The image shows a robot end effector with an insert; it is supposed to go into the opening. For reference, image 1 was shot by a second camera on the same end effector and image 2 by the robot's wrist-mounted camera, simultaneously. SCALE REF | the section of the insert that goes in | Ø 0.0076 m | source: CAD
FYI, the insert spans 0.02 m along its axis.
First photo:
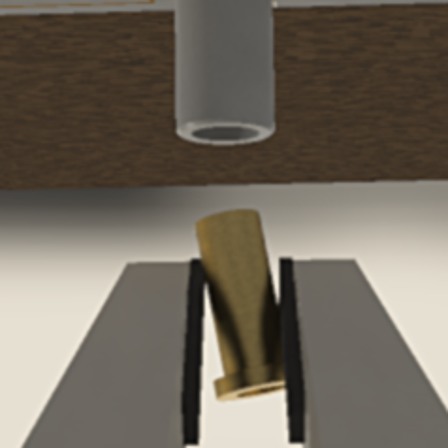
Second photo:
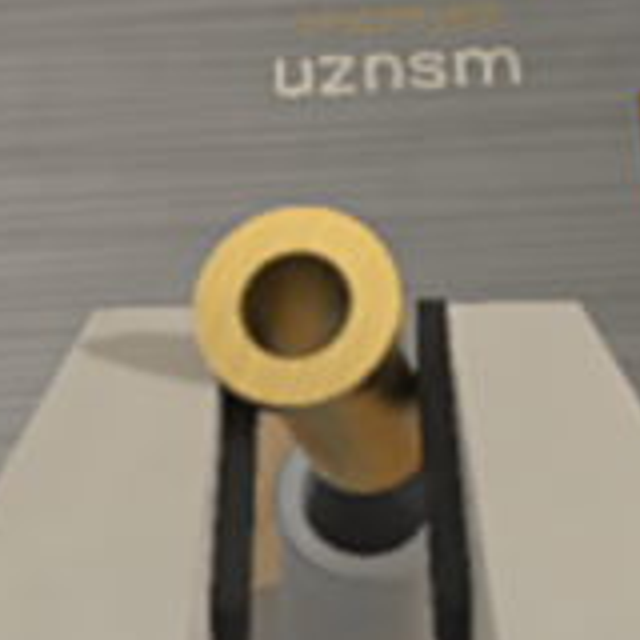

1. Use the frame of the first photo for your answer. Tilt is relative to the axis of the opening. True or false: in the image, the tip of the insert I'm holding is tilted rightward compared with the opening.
False
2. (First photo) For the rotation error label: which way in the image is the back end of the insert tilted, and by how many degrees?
Right, 10°
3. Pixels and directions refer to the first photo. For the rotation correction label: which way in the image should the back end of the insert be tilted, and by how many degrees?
Left, 10°
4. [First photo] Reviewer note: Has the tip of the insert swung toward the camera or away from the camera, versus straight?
The tip has swung 7° away from the camera.
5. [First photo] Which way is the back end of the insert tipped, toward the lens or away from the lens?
Toward the lens
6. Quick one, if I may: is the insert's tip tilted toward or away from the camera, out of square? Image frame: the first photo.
Away
